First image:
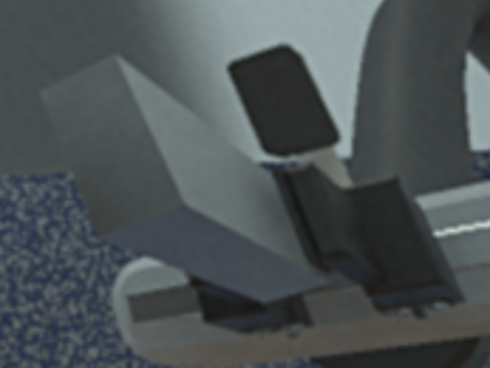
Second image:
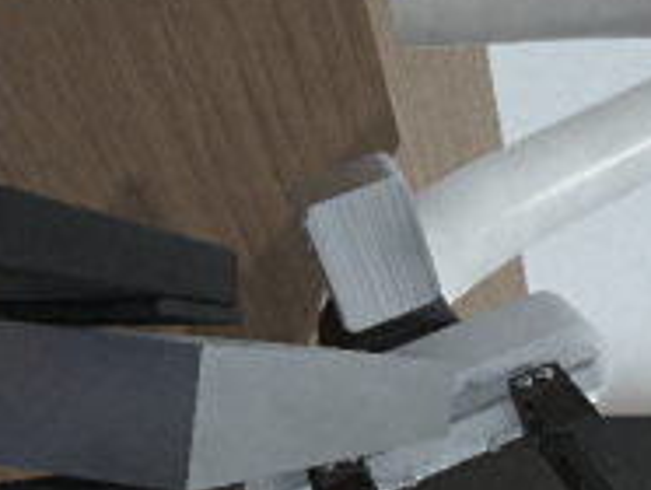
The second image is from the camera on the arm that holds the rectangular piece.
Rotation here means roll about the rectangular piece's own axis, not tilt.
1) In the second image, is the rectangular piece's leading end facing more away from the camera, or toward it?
Away

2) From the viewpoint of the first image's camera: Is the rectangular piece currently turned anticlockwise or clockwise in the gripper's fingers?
Anticlockwise

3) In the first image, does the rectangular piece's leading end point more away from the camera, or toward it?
Toward
